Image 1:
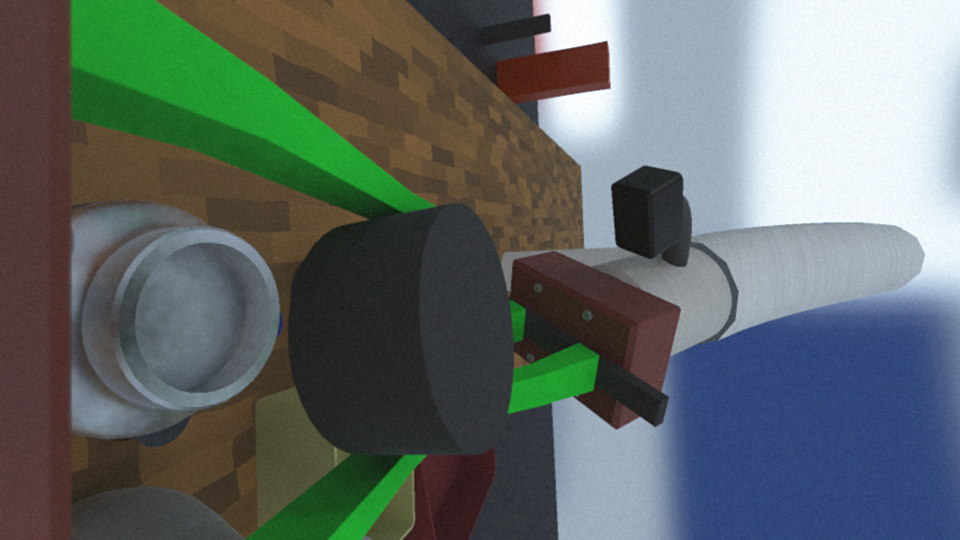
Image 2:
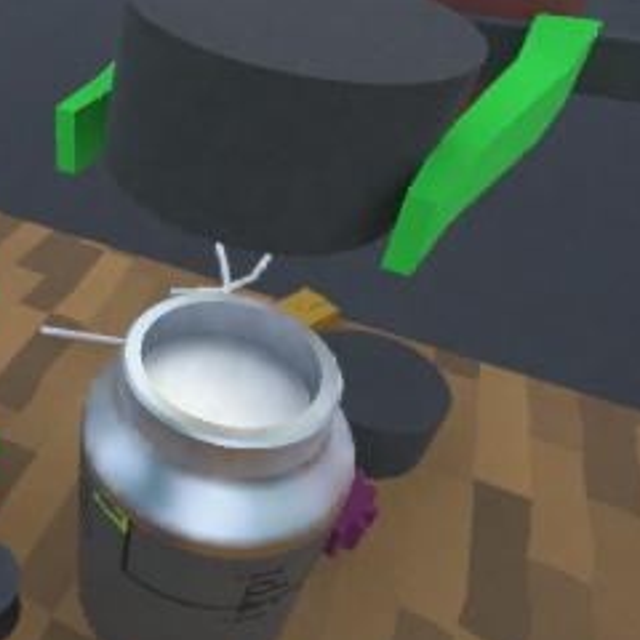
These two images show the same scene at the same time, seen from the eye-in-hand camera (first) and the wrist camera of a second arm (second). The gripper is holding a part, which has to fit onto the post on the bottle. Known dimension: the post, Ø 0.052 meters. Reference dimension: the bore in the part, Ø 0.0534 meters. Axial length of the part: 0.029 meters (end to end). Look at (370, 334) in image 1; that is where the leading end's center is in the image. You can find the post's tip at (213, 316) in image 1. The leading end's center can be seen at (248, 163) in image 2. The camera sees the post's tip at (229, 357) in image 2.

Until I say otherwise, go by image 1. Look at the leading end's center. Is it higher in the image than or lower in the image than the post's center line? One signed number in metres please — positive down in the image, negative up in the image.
0.0042
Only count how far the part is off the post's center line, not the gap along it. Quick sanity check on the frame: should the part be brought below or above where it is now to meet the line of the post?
Above
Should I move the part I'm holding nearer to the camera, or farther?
I should move it nearer.
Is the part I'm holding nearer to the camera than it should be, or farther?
It's farther than it should be.
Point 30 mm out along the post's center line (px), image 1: (298, 317)
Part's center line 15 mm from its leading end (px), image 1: (423, 329)
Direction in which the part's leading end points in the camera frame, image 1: [-0.94, 0.13, 0.32]
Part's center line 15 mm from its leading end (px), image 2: (272, 89)
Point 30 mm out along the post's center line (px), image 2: (252, 257)
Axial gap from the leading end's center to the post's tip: 0.0512 m
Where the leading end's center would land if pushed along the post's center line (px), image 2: (210, 353)
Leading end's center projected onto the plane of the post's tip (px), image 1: (218, 331)
